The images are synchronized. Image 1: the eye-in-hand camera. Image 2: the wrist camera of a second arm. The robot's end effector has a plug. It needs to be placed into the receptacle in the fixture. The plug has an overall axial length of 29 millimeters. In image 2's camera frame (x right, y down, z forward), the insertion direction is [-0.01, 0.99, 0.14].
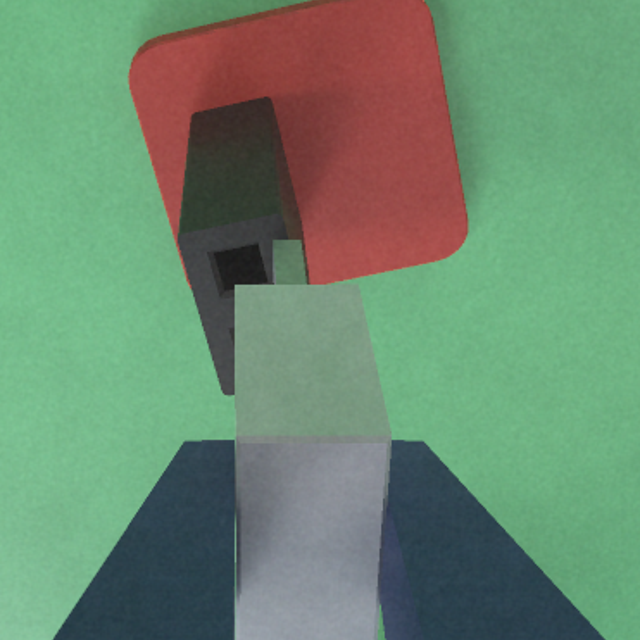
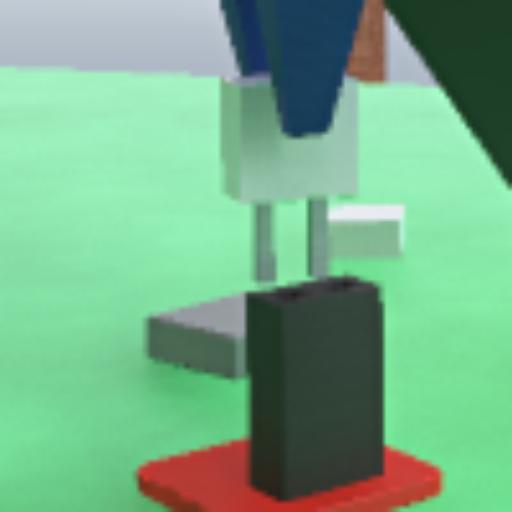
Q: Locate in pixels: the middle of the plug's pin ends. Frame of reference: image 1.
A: [285, 292]

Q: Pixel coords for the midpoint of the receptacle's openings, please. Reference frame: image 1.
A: [251, 308]

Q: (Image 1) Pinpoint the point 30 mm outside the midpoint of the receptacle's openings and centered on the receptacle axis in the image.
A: [259, 578]

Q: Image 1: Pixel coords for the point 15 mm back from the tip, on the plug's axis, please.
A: [296, 402]

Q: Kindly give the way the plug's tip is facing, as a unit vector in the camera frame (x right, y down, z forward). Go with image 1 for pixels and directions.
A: [-0.01, -0.37, 0.93]

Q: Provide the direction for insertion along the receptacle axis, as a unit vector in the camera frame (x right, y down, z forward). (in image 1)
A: [0.00, -0.37, 0.93]

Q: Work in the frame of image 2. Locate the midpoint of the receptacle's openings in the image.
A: [314, 289]

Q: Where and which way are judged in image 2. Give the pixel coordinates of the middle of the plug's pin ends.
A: [291, 279]

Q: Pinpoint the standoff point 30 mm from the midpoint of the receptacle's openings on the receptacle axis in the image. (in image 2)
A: [311, 80]

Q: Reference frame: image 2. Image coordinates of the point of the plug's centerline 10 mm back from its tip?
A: [290, 210]

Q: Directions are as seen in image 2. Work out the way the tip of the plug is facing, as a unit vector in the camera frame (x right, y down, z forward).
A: [-0.01, 0.99, 0.14]

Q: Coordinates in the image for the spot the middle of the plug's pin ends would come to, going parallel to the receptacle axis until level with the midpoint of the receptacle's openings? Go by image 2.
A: [291, 286]

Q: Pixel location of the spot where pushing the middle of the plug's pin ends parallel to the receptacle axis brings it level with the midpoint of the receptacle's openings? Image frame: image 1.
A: [285, 285]

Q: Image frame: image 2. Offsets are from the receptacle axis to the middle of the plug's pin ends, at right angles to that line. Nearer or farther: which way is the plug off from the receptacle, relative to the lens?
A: Farther

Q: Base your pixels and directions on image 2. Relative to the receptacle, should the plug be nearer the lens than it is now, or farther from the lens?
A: Nearer

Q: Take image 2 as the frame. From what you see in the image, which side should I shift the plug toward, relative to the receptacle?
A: The right

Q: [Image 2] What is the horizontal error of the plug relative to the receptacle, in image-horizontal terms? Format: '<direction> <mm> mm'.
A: left 3.2 mm

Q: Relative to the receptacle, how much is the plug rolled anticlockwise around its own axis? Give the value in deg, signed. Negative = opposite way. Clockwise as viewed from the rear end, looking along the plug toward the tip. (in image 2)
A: -13

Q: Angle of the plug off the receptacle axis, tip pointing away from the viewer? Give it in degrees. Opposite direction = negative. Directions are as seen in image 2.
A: 0

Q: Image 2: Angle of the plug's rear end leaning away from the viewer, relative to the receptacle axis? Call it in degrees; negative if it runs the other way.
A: 0

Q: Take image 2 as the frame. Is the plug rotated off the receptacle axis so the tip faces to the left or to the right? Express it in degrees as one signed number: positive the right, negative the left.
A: 0
